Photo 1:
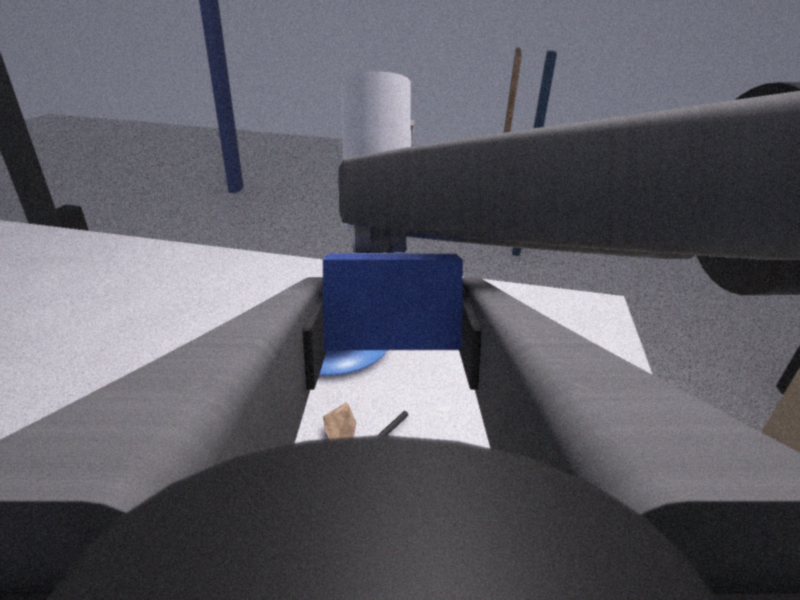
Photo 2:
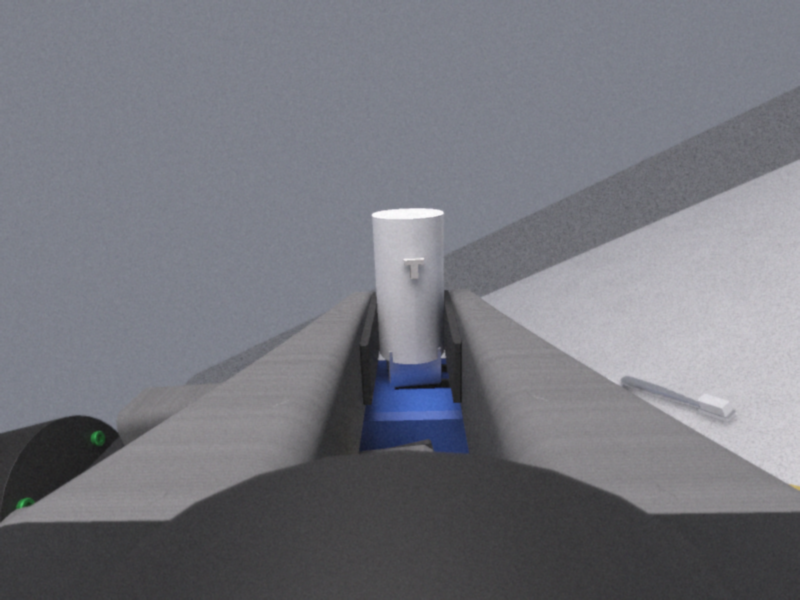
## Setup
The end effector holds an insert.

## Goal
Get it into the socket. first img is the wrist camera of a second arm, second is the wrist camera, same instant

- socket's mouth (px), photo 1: (380, 253)
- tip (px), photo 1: (378, 252)
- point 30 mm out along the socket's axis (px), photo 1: (380, 149)
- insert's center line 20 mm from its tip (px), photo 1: (377, 182)
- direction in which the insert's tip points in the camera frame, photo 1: [0.01, 1.00, 0.09]
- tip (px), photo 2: (412, 375)
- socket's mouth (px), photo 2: (422, 376)
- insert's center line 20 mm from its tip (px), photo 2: (410, 310)
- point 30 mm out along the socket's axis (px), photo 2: (419, 278)
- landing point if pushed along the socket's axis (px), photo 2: (412, 375)
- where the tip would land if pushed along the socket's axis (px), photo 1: (378, 253)
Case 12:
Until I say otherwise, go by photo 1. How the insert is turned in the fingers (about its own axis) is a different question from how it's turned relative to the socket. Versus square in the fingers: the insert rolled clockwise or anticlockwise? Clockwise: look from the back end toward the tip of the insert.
anticlockwise
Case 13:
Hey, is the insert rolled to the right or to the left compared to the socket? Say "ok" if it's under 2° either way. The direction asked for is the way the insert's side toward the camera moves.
right
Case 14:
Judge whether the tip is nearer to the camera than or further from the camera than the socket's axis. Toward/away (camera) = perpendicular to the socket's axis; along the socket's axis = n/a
nearer
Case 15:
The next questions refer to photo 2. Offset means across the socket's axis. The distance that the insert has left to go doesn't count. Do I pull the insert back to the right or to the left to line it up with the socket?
right
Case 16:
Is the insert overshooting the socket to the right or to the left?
left
